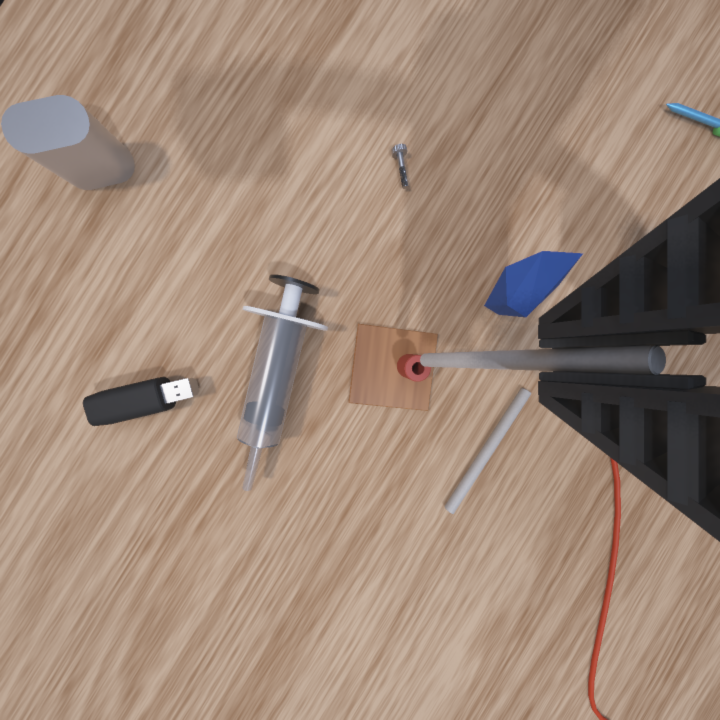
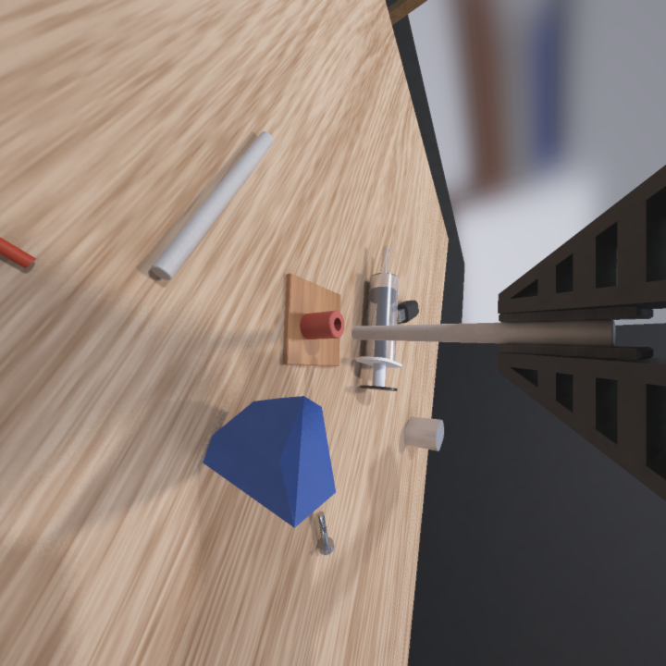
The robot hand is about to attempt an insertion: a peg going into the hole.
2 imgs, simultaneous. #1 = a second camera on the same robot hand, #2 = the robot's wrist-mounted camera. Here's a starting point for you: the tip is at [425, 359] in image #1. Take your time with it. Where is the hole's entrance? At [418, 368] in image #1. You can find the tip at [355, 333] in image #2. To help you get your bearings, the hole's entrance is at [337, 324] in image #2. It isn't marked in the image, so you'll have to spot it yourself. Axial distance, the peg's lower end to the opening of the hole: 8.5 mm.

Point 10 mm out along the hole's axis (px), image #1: [425, 370]
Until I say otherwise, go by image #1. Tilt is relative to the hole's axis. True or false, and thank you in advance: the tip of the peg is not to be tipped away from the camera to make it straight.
False
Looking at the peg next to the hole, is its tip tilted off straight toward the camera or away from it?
Its tip is tilted off toward the camera.
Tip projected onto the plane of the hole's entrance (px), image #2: [337, 333]
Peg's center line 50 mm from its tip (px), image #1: [543, 359]
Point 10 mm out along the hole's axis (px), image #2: [359, 322]
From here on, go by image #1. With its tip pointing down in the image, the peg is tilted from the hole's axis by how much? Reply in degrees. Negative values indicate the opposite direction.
+6
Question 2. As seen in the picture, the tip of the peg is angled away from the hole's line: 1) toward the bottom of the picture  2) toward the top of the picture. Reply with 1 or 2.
1
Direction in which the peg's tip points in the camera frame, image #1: [-0.37, 0.00, 0.93]
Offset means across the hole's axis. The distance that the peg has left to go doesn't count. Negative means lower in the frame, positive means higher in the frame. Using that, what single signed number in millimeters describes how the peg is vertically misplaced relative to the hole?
+4.0 mm
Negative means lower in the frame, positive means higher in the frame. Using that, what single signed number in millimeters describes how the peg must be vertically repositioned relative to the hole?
-4.0 mm
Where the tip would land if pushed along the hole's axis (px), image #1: [419, 359]
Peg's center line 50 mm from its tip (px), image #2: [493, 333]
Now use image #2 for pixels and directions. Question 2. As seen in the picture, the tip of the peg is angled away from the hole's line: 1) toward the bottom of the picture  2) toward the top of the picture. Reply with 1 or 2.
2
